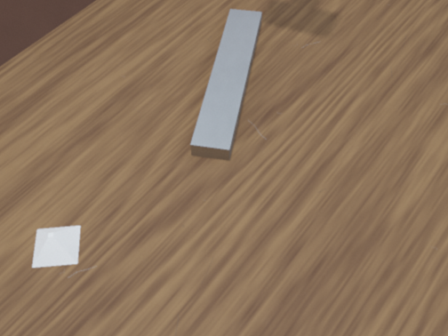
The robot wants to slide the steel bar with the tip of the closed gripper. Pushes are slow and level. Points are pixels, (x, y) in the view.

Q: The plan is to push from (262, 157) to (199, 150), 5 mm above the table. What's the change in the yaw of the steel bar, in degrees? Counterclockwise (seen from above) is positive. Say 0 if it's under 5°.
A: -15
